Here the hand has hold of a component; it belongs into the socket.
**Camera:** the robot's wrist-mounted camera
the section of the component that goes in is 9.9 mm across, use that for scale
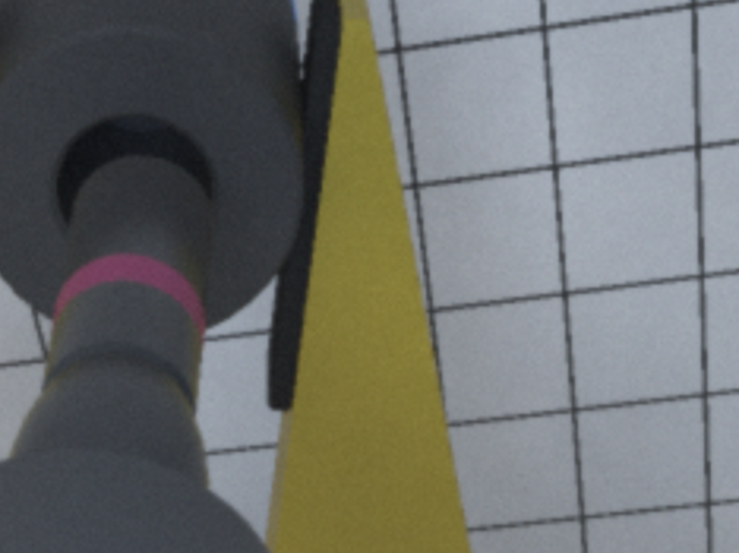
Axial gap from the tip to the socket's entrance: 7.1 mm
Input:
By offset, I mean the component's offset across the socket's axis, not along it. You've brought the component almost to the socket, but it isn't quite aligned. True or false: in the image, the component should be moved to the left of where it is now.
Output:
True
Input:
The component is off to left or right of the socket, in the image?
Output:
Right
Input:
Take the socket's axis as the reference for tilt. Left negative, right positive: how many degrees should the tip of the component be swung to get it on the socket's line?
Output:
-2°
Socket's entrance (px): (134, 195)
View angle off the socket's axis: 29°
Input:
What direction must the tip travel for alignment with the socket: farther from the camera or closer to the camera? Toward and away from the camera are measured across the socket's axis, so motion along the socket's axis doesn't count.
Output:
Farther
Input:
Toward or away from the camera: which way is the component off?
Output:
Toward the camera
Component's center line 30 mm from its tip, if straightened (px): (129, 476)
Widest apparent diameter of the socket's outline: 156 px
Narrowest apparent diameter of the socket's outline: 145 px
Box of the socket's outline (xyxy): [56, 120, 212, 267]
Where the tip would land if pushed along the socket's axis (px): (146, 168)
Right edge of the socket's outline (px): (212, 201)
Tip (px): (143, 220)
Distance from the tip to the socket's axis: 2.3 mm
